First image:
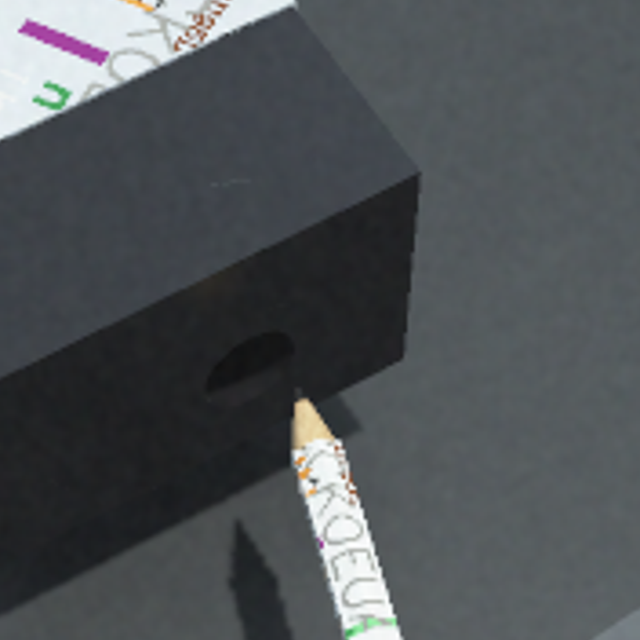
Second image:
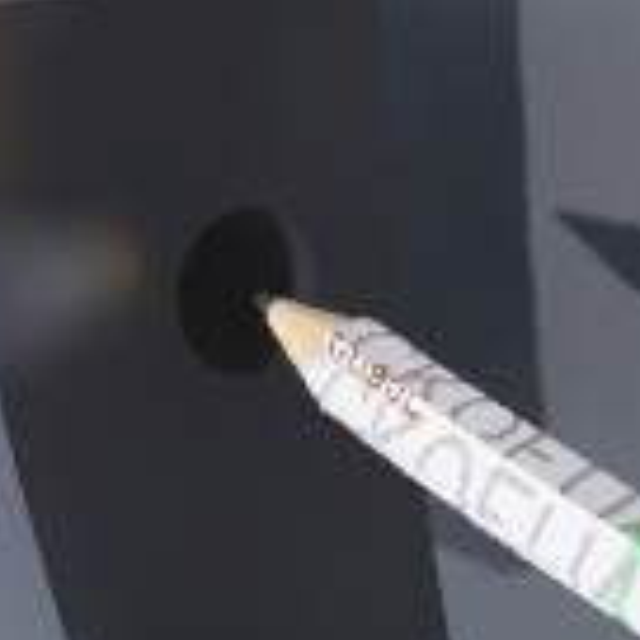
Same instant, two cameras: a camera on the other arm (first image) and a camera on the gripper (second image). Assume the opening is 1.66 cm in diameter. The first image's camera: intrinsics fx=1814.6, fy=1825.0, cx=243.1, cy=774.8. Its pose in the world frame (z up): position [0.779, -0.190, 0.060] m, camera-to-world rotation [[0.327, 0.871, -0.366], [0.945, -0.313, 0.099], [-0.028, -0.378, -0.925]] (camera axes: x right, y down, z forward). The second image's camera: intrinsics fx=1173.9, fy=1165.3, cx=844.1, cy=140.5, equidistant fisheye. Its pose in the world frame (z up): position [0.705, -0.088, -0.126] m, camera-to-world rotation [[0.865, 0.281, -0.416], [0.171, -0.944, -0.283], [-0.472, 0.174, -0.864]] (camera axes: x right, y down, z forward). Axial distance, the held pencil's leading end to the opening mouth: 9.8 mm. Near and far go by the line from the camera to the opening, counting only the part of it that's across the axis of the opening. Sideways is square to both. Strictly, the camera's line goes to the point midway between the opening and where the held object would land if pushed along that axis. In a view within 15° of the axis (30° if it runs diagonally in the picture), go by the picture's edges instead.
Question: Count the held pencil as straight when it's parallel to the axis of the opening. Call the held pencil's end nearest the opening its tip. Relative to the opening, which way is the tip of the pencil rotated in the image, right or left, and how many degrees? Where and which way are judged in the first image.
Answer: Right, 15.5 degrees
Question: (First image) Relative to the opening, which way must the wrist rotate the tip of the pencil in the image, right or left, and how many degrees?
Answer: Left, 15.5 degrees
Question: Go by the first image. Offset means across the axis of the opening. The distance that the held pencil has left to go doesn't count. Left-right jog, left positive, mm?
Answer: 4.4 mm
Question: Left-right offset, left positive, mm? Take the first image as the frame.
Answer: -4.4 mm
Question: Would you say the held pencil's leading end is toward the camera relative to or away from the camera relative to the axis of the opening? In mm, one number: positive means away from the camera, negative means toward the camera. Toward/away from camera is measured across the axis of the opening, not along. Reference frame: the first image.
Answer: -3.8
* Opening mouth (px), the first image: (249, 370)
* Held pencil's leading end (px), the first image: (296, 388)
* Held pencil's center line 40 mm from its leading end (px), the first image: (364, 614)
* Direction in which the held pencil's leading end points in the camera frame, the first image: [-0.24, -0.90, 0.36]
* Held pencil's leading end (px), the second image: (259, 296)
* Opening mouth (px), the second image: (249, 292)
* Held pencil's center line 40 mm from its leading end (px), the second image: (609, 544)
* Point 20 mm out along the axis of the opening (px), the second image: (378, 337)
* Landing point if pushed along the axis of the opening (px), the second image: (202, 276)
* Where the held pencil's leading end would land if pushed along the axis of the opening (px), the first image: (265, 343)
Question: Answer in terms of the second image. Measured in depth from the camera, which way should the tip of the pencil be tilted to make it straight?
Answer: Away from the camera
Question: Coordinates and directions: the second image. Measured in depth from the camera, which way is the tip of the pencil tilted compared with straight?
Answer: Toward the camera
